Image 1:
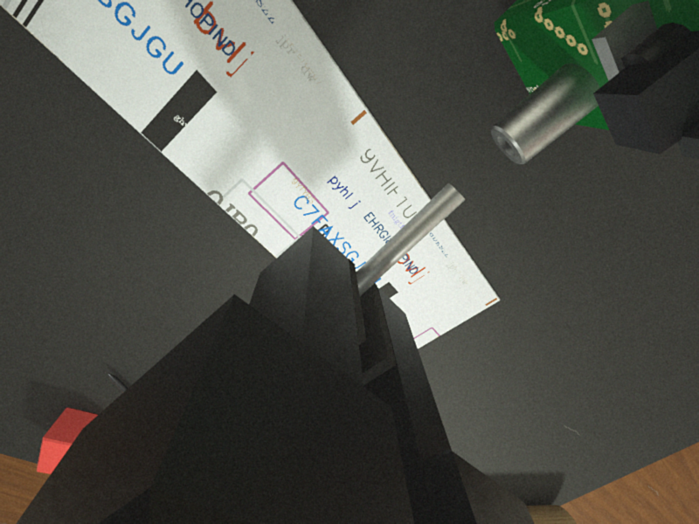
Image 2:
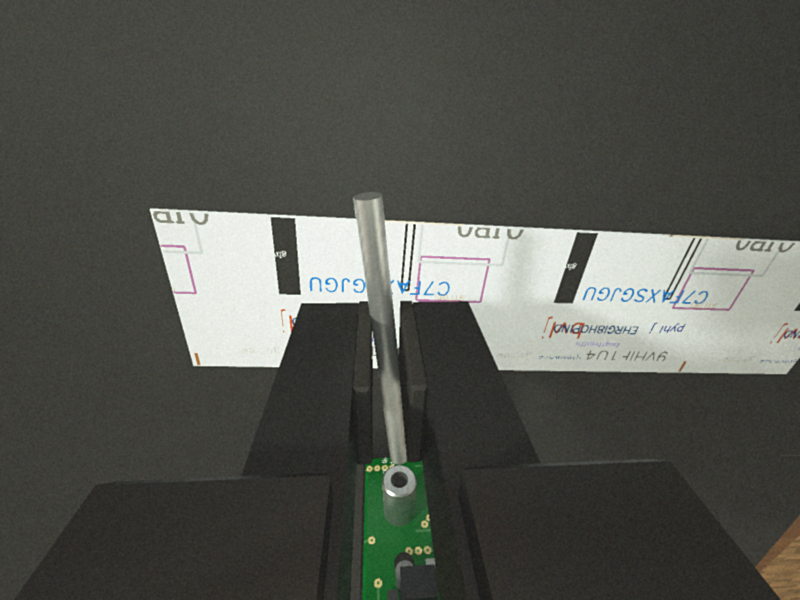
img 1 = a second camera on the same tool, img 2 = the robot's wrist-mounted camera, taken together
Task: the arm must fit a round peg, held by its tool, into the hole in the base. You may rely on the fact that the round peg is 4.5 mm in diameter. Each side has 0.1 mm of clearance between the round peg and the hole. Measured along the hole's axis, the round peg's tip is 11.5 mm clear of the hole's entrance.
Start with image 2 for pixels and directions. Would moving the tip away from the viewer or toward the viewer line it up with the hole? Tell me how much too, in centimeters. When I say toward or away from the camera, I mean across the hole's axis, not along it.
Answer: away, 0.12 cm
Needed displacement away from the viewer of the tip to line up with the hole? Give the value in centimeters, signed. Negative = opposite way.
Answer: +0.12
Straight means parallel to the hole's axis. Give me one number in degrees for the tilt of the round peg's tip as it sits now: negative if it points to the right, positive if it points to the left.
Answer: -4.2°
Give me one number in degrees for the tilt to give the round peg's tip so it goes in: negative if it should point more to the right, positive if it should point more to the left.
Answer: +4.2°
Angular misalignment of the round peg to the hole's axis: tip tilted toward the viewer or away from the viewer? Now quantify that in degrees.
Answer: away, 1.2 degrees
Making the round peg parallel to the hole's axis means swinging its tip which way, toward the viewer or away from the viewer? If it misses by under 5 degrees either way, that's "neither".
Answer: neither
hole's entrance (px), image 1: [506, 146]
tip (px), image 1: [456, 191]
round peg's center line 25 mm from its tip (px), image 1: [366, 276]
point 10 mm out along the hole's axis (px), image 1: [460, 184]
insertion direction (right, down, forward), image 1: [0.73, -0.61, -0.30]
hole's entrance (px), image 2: [399, 479]
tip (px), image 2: [399, 456]
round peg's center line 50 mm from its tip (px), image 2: [377, 276]
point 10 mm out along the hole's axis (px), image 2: [399, 455]
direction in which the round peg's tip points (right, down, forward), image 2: [0.08, 0.85, 0.52]
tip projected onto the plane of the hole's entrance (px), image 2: [399, 484]
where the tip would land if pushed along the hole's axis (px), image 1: [509, 148]
